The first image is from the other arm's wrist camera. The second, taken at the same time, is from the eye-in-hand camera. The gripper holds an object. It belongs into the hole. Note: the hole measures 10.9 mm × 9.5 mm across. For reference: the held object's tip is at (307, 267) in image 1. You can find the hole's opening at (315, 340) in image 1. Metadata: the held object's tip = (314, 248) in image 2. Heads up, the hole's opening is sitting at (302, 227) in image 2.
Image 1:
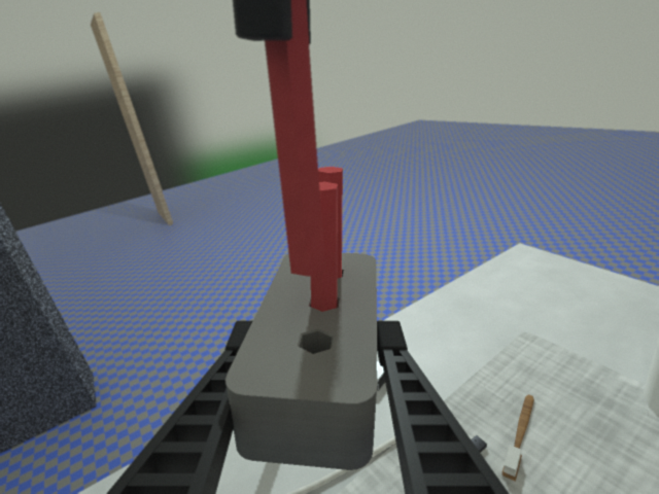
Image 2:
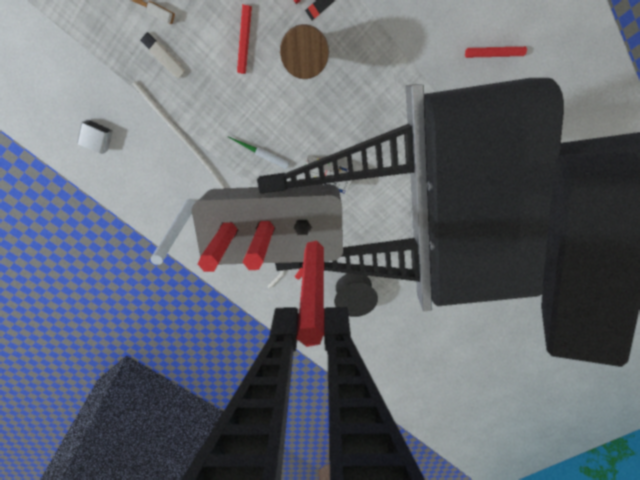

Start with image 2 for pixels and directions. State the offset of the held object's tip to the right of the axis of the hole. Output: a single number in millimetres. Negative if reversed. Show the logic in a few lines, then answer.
Leading end at (314, 248), hole at (302, 227)
Gap along the axis ≈ 28.7 mm
Pushed straight in, it lands at (315, 227)
Its miss has a component of 12.4 px right
Scale that way ≈ 1.76 px/mm
Offset = 12.4 / 1.76 = 7.0 mm
So: 7.0

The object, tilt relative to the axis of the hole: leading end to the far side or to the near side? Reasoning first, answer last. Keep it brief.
If it were straight, the object would be seen about 25° from end-on
It's seen about 28° from end-on
Its rear end leans 28 - 25 = 3° to the far side, so its leading end points to the near side
So: near side

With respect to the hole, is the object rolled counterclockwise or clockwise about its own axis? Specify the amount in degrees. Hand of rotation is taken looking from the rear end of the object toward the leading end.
counterclockwise, 11°
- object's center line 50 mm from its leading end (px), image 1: (287, 46)
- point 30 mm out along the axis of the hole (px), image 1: (313, 250)
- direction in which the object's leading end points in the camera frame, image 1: [0.06, 0.91, 0.41]
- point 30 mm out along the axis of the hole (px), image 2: (299, 249)
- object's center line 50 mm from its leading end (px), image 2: (311, 310)
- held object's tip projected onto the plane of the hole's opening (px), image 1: (310, 356)
